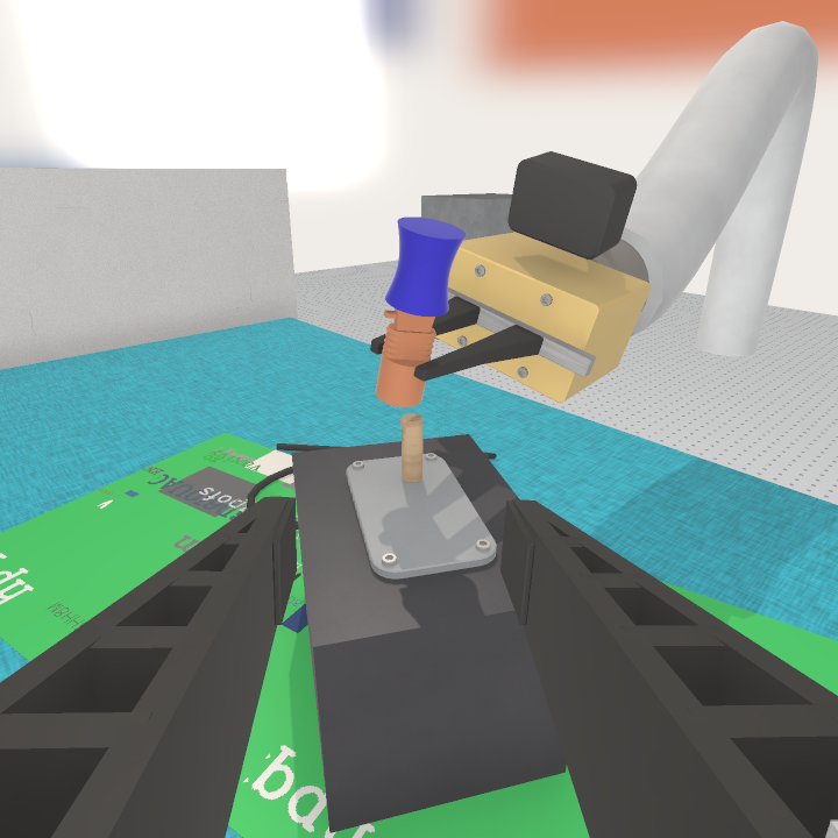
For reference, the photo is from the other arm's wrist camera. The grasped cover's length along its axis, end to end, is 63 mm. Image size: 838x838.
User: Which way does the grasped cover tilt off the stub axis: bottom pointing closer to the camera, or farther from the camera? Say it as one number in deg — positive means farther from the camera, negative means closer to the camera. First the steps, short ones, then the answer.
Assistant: If it were straight, the grasped cover would be seen about 69° from end-on
It's seen about 60° from end-on
Its rear end leans 69 - 60 = 9° closer to the camera, so its bottom points farther from the camera
Answer: 9
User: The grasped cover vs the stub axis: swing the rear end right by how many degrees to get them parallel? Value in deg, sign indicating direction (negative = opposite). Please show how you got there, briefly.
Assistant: Bottom at [398, 395]
50 mm back along its center line: [424, 266]
If it were straight, that would be at [397, 258]
The difference has a component of 26.3 px right
At about 2.99 px/mm, that's 26.3 / 2.99 = 8.8 mm
Its rear end leans asin(8.8 / 50) = 10° that way, so its bottom points left
Answer: -10
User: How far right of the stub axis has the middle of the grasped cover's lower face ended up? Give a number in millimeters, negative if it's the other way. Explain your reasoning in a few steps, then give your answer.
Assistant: Bottom at [398, 395], stub at [412, 417]
Gap along the axis ≈ 10.5 mm
Pushed straight on, it lands at [399, 420]
Its miss has a component of 13.2 px left
Scale that way ≈ 2.59 px/mm
Offset = 13.2 / 2.59 = 5.1 mm
Answer: -5.1
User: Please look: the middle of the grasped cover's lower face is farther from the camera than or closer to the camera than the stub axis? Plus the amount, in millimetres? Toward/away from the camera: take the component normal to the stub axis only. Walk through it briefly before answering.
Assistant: Bottom at [398, 395], stub at [412, 417]
Gap along the axis ≈ 10.5 mm
Pushed straight on, it lands at [399, 420]
Its miss has a component of 3.3 px closer to the camera
Scale that way ≈ 1.05 px/mm
Offset = 3.3 / 1.05 = 3.1 mm
Answer: 3.1 mm closer
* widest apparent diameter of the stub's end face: 18 px
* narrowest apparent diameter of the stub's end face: 7 px
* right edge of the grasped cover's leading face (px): [421, 398]
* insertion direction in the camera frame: [-0.01, 0.91, 0.40]
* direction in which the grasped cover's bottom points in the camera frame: [-0.19, 0.82, 0.54]
